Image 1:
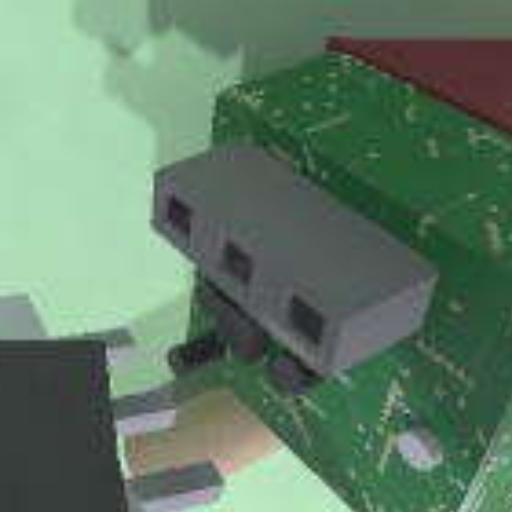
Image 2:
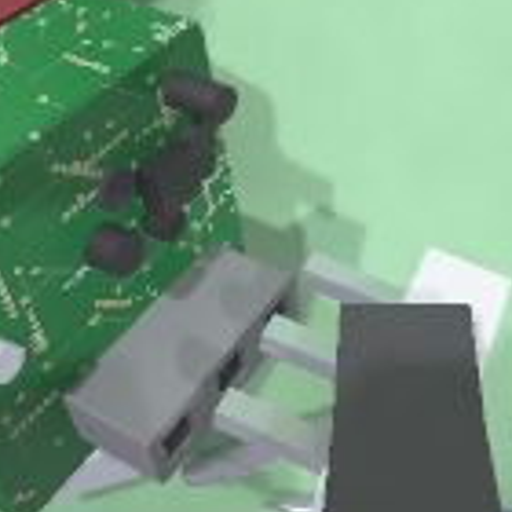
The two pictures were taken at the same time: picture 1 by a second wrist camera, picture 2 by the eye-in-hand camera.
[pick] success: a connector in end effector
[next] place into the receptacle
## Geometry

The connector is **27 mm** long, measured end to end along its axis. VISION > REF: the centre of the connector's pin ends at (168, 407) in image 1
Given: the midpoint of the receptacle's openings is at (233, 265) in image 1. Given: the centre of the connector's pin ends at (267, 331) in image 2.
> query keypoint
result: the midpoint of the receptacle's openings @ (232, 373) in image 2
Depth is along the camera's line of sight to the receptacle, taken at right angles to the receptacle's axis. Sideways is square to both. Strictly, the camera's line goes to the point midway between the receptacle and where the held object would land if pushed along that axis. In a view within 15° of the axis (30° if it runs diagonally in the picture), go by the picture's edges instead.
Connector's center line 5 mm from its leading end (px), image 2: (302, 347)
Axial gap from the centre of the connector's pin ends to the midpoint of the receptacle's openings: 10.6 mm
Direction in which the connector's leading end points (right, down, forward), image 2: [-0.92, -0.36, 0.16]
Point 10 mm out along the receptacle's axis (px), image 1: (171, 293)
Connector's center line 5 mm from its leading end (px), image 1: (135, 413)
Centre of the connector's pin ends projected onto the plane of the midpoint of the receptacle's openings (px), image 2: (202, 301)
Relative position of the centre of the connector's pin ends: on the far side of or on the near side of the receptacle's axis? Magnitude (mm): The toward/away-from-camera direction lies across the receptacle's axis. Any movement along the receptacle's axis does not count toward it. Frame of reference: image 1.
Far side, 14.0 mm
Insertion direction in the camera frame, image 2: [-0.87, -0.29, 0.40]
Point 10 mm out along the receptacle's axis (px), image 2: (287, 401)
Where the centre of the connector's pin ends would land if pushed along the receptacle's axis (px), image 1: (229, 376)
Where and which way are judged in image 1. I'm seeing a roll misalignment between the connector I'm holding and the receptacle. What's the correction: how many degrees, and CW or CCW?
3° CCW
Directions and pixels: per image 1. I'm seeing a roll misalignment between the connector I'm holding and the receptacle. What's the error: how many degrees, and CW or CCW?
3° CW
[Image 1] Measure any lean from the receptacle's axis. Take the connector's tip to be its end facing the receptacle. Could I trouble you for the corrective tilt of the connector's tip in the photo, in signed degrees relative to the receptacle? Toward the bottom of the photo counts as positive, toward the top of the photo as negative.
-14°
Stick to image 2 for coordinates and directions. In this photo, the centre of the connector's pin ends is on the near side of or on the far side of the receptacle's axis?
Near side
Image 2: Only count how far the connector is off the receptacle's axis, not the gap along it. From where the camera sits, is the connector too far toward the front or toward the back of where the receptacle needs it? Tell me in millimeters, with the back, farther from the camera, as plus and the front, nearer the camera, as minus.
-17.6 mm
